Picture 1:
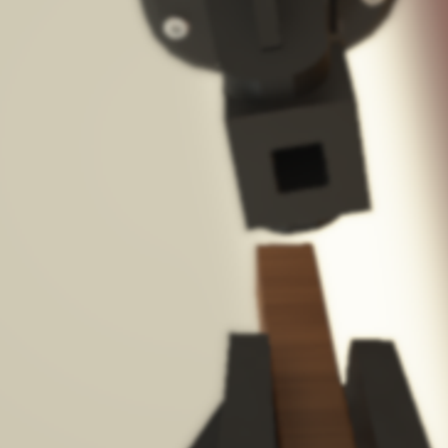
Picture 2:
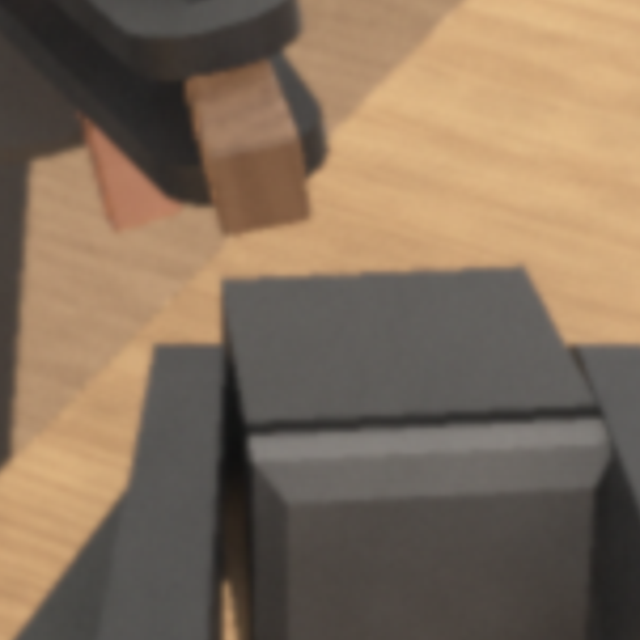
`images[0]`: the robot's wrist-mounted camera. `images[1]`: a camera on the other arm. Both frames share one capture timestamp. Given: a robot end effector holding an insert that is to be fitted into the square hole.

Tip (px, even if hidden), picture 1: [284, 265]
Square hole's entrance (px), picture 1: [300, 168]
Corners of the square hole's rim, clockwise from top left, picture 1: [269, 150], [322, 141], [330, 186], [278, 194]
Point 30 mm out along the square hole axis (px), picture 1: [316, 290]
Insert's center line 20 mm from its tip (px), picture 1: [300, 369]
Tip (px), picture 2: [260, 188]
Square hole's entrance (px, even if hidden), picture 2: [370, 405]
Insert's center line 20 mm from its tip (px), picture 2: [236, 109]
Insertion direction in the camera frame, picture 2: [0.10, 0.32, -0.94]
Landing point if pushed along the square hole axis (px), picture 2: [303, 362]
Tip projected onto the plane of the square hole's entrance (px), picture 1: [272, 146]

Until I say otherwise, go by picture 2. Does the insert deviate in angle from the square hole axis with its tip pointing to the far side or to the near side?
Near side

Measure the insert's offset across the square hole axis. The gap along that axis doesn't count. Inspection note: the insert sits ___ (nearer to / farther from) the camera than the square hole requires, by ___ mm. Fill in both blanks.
Nearer to, 4.4 mm

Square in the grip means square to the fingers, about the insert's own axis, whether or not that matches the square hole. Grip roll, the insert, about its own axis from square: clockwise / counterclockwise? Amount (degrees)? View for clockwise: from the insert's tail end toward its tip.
Counterclockwise, 2 degrees

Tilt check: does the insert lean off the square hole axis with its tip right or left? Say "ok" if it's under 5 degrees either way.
ok

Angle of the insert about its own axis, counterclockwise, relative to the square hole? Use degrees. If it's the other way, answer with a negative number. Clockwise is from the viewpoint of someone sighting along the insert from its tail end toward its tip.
-9

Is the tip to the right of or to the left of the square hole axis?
Left
